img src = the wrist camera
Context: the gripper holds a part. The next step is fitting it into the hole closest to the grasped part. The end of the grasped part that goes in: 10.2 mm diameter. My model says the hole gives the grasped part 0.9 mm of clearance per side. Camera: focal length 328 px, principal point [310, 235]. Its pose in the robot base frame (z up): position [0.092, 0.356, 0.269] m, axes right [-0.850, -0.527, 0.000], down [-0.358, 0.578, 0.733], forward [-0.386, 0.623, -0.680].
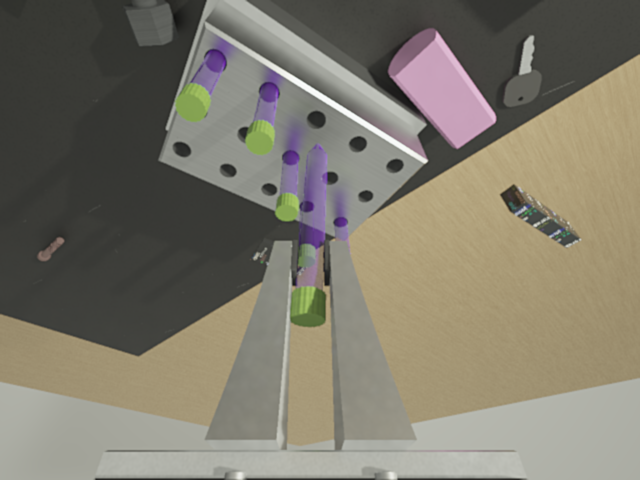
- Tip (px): [317, 145]
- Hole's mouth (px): [316, 120]
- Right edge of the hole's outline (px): [326, 119]
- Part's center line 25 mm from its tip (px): [315, 178]
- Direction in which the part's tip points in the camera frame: [0.05, -0.80, 0.60]
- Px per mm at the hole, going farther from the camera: 1.5
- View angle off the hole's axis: 28 deg
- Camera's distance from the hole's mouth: 21.2 cm
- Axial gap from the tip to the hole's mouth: 35 mm
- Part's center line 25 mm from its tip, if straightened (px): [318, 174]
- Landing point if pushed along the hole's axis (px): [316, 113]
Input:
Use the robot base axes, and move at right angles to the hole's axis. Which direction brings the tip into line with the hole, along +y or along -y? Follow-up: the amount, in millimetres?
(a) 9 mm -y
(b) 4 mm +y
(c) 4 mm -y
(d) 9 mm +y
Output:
b
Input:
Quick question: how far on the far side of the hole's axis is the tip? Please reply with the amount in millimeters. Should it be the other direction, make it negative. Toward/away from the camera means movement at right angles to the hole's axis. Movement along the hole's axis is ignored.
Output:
-4
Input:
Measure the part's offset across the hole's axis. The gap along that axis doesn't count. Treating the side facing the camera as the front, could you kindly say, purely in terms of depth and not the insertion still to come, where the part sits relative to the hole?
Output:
In front of it
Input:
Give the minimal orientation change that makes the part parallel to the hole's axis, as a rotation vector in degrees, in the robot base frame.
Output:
[6, 1, 0]
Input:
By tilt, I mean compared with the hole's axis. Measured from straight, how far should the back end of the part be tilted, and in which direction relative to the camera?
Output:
6°, toward the camera
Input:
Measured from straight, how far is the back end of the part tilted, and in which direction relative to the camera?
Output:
6°, away from the camera
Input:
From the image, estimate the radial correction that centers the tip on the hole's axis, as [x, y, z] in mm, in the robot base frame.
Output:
[-2.1, 3.8, 0.0]
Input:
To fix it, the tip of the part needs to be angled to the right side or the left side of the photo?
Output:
It needs to be angled to the left side.
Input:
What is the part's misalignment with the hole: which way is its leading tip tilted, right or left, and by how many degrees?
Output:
Right, 3 degrees
